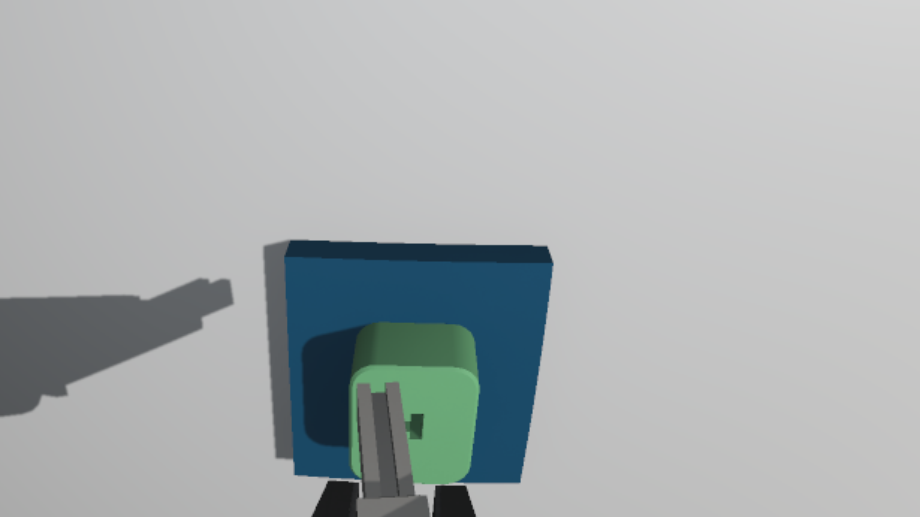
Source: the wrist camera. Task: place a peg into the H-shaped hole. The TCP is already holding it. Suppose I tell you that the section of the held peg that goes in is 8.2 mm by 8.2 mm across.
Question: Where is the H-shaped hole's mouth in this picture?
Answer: (405, 427)
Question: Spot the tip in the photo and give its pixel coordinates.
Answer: (377, 398)
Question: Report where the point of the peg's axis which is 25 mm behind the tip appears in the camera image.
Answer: (387, 493)
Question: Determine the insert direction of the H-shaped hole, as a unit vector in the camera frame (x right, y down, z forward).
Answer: [0.13, -0.30, 0.95]
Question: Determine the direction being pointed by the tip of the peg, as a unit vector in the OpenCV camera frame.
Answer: [-0.01, -0.39, 0.92]
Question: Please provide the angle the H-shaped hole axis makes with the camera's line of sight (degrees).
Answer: 40°
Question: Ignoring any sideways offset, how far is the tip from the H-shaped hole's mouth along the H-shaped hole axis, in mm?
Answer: 34.1 mm
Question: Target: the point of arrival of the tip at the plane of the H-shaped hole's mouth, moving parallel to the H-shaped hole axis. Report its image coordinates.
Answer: (385, 311)
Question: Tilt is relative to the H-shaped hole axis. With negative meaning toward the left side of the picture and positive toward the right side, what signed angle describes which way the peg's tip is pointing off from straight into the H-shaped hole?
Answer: -8°
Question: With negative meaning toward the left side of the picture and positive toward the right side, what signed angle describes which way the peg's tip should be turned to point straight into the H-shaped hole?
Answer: +8°
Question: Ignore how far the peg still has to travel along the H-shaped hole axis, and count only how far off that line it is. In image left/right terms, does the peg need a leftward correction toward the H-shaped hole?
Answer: No
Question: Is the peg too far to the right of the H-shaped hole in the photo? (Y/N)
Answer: N
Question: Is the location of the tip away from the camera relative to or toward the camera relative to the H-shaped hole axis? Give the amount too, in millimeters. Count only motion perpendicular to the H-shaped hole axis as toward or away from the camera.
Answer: Toward, 35.3 mm
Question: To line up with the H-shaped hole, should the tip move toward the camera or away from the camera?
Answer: Away
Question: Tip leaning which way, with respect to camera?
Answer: Toward the camera.
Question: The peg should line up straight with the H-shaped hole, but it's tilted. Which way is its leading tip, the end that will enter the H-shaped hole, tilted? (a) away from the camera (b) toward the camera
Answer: b
